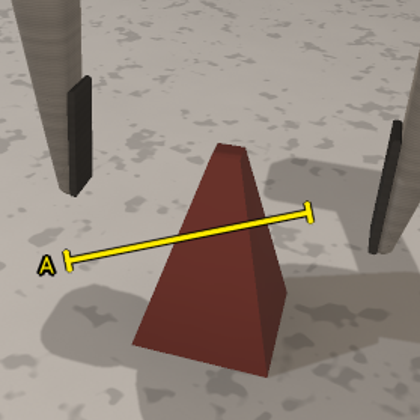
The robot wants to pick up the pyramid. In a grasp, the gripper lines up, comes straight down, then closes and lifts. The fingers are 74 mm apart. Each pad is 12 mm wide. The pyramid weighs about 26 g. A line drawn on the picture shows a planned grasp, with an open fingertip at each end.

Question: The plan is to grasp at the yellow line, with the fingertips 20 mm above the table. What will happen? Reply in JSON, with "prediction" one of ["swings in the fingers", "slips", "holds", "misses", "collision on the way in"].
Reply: {"prediction": "slips"}
